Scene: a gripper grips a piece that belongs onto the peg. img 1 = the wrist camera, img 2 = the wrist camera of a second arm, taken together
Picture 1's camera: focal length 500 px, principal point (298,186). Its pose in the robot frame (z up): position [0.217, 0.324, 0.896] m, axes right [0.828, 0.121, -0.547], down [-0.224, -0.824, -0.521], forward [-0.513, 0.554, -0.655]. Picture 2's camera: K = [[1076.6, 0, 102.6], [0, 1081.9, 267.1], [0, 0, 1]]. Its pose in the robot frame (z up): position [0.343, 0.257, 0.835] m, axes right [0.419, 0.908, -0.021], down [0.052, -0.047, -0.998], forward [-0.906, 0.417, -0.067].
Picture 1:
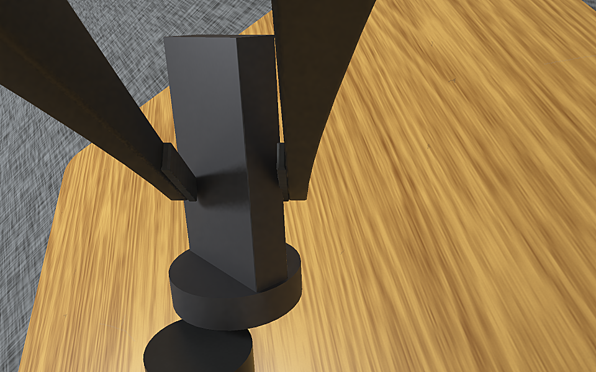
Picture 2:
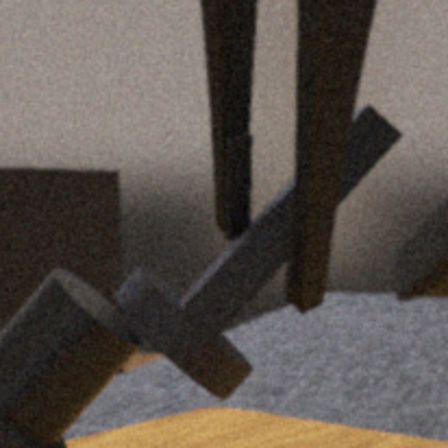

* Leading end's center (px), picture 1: (238,293)
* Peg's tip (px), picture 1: (198,346)
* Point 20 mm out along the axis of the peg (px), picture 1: (189,274)
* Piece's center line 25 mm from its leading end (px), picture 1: (230,208)
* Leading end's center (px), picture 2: (169,347)
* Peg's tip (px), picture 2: (98,306)
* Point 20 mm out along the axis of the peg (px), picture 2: (157,238)
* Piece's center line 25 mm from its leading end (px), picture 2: (243,266)
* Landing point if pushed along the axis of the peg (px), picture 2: (163,353)
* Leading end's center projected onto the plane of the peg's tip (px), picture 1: (238,299)
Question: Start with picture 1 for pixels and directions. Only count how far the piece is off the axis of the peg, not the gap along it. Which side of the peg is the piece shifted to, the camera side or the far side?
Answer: The far side, 17.3 mm.
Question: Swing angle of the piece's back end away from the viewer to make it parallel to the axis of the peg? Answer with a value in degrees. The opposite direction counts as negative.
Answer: -2
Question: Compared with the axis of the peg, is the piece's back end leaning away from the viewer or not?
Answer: Yes
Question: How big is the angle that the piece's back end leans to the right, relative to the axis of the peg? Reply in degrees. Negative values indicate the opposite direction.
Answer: 0
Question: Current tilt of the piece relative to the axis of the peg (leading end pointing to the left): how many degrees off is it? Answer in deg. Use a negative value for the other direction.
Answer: 0
